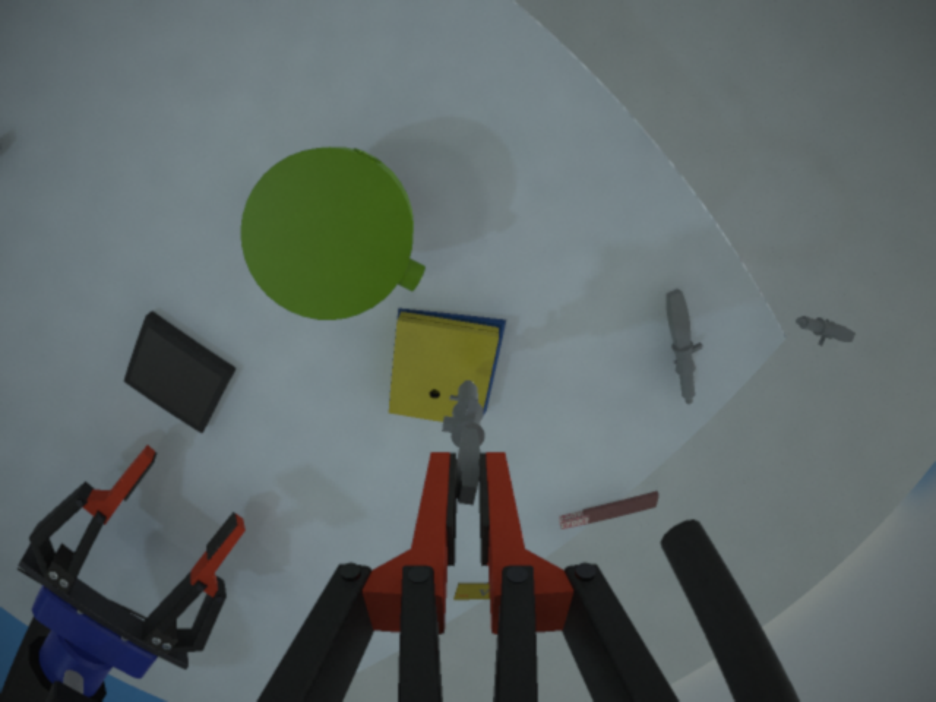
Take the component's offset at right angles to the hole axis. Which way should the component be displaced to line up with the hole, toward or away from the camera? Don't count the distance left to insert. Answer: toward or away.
away
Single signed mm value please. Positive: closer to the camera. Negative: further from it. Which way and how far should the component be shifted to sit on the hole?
-13.8
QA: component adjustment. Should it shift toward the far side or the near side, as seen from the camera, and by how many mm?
Far side, 13.8 mm
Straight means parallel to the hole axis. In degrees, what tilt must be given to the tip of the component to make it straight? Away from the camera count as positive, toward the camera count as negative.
-4°
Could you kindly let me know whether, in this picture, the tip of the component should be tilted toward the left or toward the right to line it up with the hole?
The tip should be tilted toward the right.
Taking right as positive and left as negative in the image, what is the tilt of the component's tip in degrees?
-2°
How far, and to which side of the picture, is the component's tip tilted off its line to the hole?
2° to the left
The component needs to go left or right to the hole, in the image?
Left
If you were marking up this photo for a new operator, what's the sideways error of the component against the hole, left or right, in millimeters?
Right, 14.6 mm
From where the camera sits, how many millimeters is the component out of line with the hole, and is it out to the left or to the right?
14.6 mm, to the right
